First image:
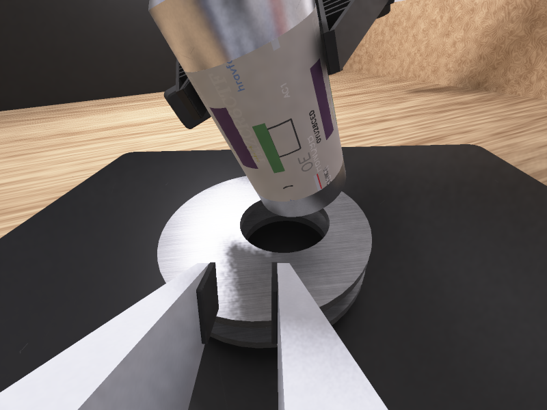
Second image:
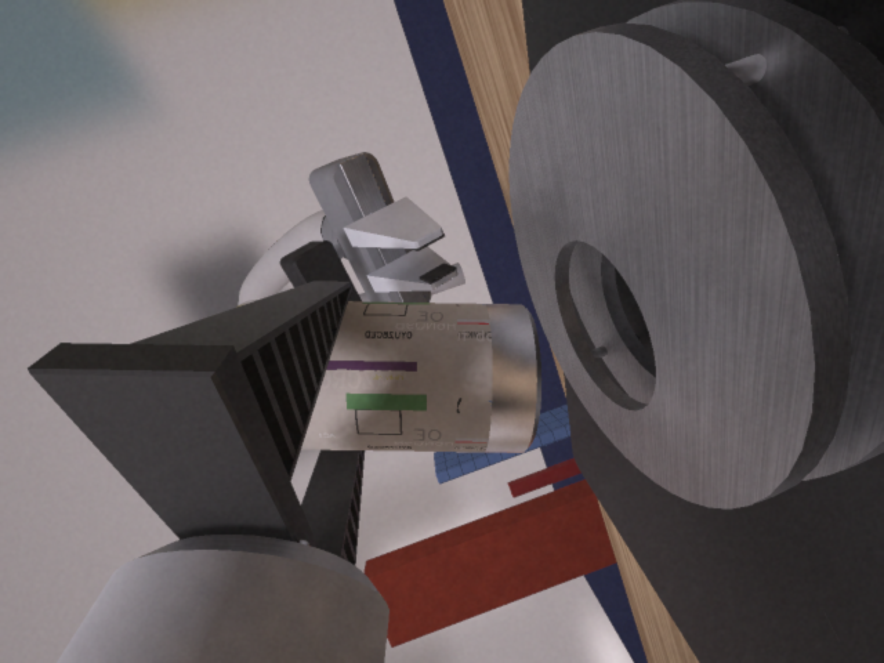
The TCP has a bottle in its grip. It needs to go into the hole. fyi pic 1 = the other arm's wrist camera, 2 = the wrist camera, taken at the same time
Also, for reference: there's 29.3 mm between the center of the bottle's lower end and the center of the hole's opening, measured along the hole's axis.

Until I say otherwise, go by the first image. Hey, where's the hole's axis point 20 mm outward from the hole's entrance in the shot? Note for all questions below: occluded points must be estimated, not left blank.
(283, 196)
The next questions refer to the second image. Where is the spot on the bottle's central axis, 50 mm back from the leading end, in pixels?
(391, 374)
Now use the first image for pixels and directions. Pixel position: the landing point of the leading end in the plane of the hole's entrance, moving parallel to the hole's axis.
(301, 220)
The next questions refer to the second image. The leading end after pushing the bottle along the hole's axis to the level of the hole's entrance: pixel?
(596, 350)
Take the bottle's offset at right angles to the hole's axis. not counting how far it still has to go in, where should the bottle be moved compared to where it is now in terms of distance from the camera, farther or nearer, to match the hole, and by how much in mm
nearer, 8.5 mm
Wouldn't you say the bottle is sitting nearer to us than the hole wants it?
No
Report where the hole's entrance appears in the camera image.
(595, 326)
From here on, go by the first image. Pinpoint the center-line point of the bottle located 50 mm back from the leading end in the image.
(274, 112)
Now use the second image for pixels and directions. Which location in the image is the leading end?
(523, 377)
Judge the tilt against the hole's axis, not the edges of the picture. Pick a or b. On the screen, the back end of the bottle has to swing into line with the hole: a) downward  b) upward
a
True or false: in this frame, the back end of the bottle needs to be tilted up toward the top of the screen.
False
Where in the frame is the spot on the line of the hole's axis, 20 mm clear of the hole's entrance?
(543, 344)
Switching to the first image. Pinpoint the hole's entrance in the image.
(284, 219)
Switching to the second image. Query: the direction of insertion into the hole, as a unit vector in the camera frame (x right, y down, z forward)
[0.94, -0.34, 0.03]
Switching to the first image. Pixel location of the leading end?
(301, 184)
